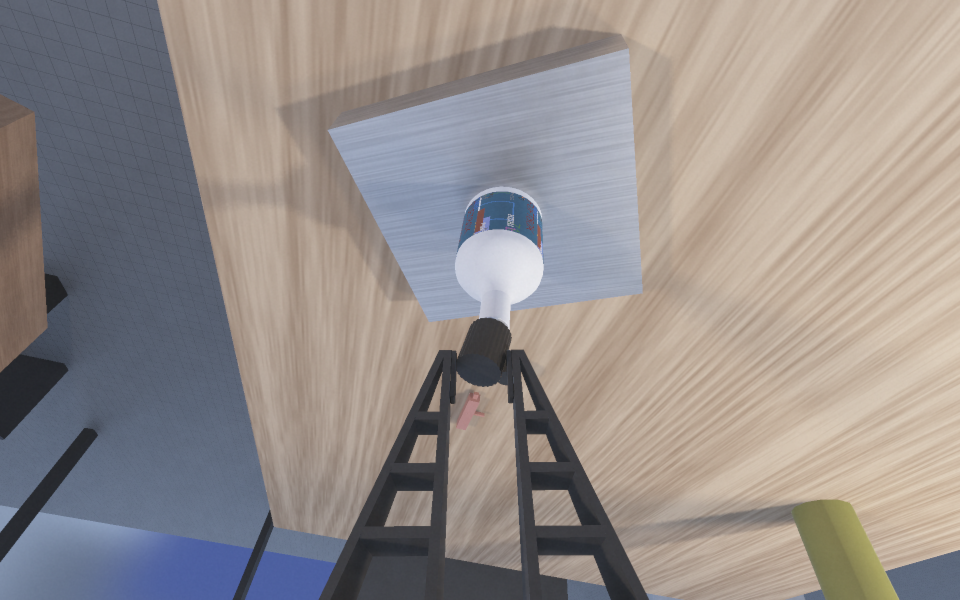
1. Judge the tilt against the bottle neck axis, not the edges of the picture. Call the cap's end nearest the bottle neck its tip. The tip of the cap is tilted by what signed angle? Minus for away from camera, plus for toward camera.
-5°
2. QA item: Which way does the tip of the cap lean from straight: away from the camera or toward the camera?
The tip leans 5° away from the camera.
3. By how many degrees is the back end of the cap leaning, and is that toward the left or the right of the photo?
9°, toward the left.
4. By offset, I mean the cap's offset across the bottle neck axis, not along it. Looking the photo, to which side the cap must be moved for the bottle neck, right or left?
Right
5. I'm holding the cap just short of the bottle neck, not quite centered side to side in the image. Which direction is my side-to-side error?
Leftward.
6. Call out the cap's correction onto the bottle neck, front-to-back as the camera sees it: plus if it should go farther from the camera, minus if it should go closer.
-1 mm
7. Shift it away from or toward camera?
Toward
